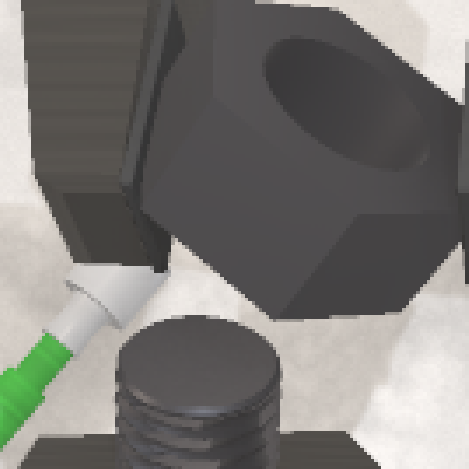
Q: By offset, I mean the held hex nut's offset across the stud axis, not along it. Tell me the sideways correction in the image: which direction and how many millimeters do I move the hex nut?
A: Left, 6.2 mm

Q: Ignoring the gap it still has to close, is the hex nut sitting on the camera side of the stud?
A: No

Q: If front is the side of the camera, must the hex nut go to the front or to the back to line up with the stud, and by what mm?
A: To the front, 3.8 mm.

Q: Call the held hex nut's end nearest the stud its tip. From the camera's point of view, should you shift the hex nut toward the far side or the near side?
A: The near side

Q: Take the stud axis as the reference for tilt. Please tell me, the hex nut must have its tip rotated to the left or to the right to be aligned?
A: To the right.

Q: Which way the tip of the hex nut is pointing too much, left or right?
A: It points too much to the left.

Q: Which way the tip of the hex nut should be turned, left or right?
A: It should be turned to the right.

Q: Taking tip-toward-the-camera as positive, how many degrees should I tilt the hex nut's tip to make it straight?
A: 8.5 degrees

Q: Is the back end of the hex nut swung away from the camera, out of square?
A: No
